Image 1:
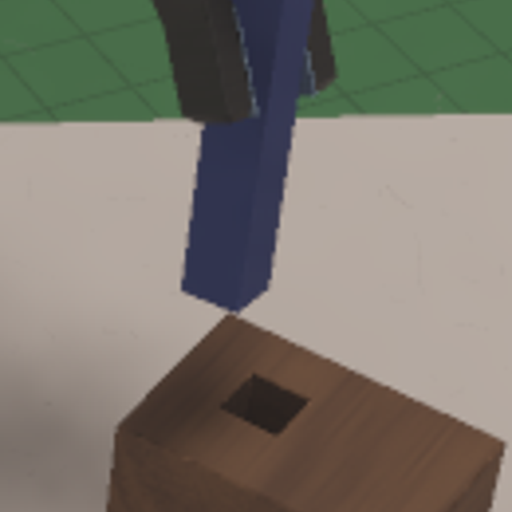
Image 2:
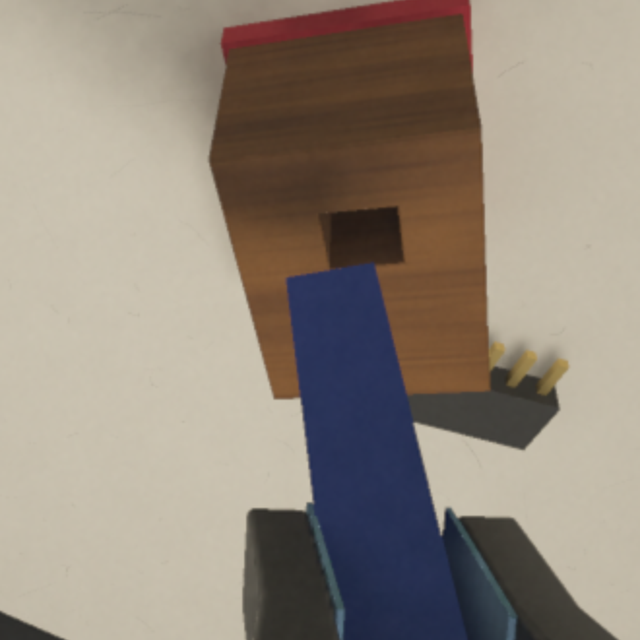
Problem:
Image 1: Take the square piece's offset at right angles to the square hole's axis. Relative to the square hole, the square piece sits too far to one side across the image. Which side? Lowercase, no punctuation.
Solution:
left
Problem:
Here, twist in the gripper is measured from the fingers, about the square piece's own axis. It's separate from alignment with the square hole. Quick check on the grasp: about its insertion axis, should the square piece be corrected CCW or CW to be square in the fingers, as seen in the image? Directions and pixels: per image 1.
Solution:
CW
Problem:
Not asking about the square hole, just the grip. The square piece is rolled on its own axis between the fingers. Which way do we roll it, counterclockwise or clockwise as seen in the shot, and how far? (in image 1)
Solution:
Clockwise, 15°
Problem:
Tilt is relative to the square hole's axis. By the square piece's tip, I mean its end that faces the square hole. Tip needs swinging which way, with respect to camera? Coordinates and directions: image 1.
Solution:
Away from the camera.
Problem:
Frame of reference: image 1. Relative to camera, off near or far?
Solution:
Far
